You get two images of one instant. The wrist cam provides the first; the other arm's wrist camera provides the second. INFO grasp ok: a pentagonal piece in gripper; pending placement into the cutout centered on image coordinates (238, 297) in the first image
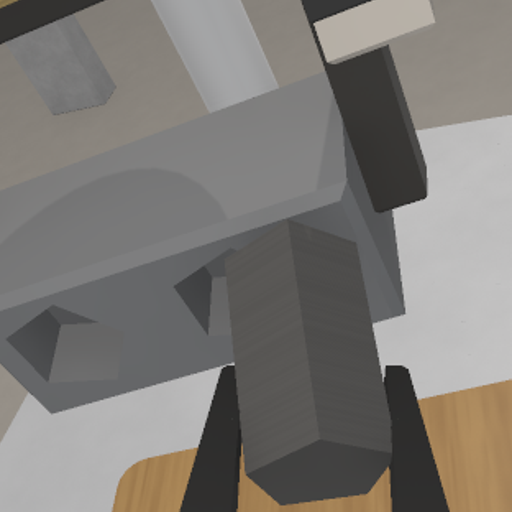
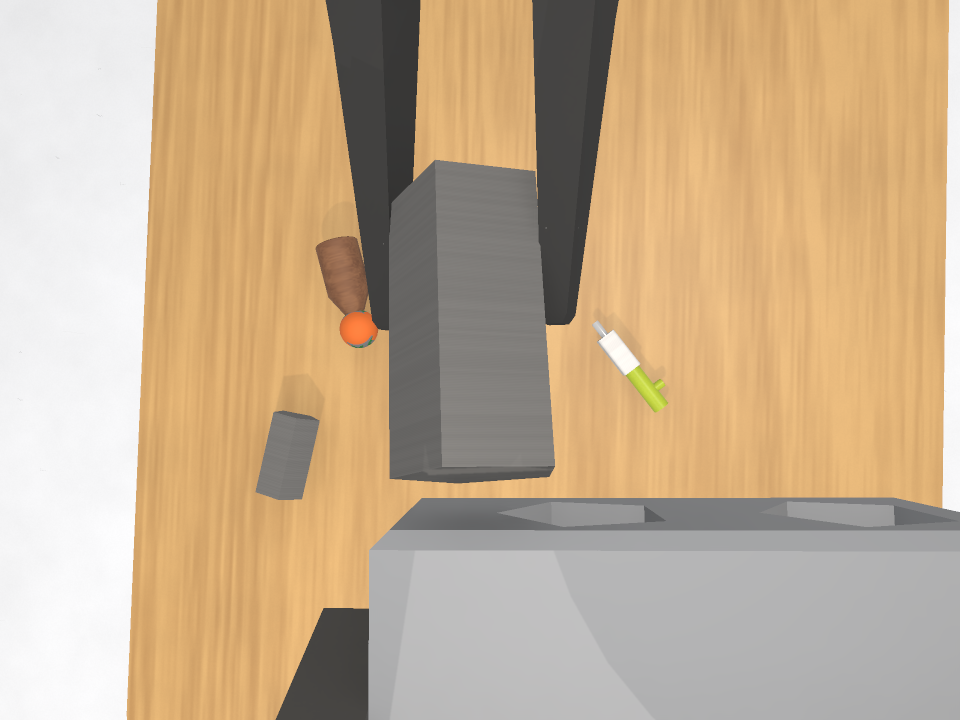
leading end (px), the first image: (291, 264)
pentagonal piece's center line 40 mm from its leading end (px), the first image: (319, 455)
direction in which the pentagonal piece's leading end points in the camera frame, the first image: [-0.12, -0.85, 0.51]
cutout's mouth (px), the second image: (583, 512)
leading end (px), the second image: (478, 475)
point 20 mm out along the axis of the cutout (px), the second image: (580, 384)
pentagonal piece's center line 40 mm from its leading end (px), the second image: (469, 221)
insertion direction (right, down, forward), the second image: [0.01, 1.00, -0.08]
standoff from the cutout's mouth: 7 mm
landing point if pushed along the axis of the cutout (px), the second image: (479, 523)
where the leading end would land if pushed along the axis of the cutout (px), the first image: (291, 240)
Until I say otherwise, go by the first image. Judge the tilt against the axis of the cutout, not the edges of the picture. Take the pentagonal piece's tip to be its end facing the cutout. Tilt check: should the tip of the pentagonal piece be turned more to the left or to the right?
right
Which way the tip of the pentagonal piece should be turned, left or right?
It should be turned to the right.
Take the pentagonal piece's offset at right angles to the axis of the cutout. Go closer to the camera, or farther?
Farther.
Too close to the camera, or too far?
Too close.
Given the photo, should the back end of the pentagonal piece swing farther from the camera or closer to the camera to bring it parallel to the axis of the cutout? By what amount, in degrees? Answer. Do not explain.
closer, 9°
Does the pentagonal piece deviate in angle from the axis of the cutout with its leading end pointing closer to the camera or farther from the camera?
closer
